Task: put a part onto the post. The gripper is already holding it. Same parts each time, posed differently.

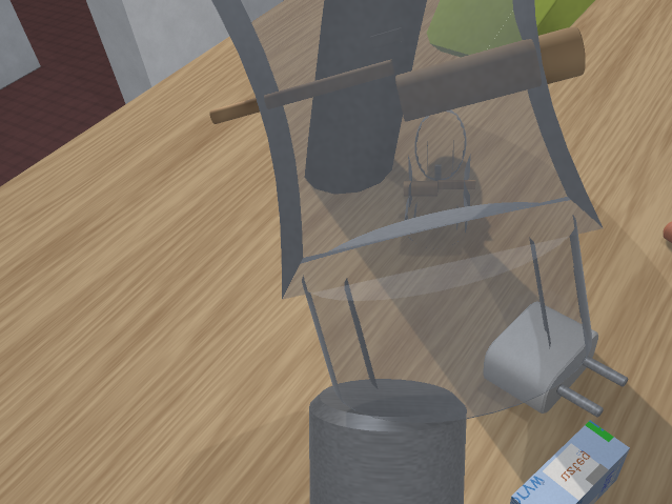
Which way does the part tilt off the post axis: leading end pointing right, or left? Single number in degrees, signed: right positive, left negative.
13
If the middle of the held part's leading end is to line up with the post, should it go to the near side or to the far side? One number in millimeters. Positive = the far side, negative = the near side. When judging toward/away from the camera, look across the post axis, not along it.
9.1

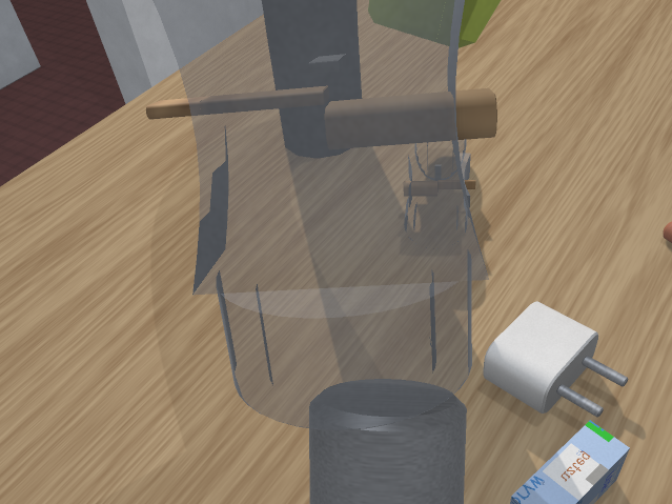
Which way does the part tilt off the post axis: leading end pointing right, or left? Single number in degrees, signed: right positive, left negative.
5
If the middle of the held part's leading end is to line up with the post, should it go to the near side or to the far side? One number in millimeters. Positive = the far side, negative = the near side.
3.9

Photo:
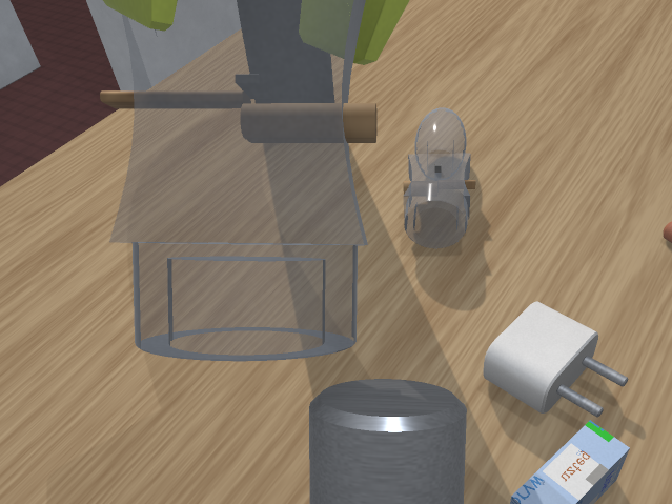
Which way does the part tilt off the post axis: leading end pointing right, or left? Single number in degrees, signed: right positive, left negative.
-1
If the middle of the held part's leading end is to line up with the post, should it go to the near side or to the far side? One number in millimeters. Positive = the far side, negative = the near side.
-5.2

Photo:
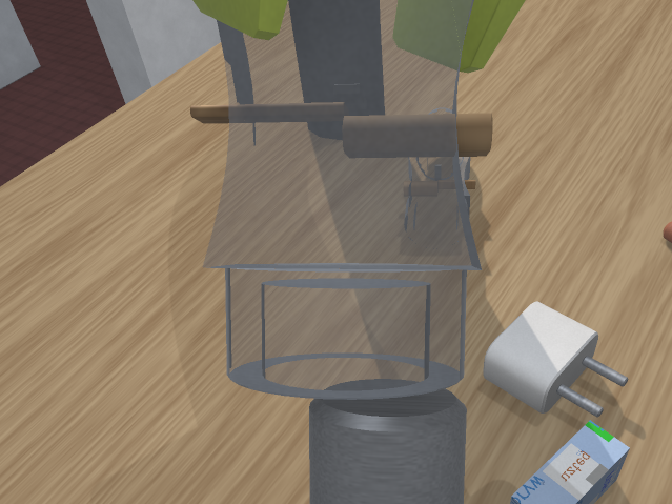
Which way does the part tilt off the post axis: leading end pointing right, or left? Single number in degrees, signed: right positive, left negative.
0
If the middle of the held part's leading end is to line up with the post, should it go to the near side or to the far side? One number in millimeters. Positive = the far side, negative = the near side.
3.4

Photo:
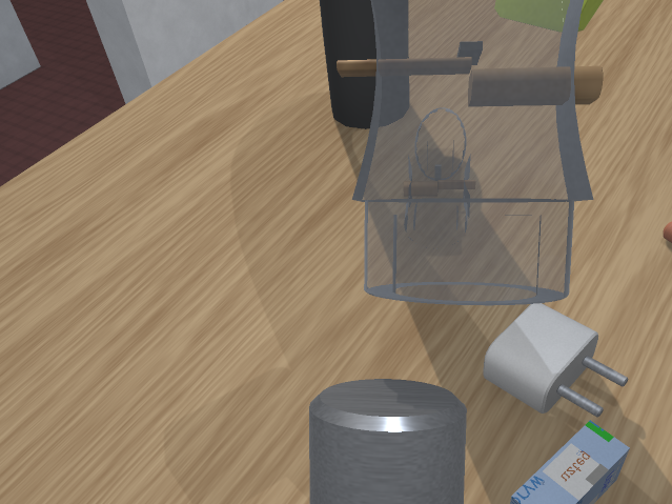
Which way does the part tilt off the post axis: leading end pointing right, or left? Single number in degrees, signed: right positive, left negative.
0
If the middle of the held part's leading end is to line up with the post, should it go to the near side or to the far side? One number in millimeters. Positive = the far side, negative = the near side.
-15.2
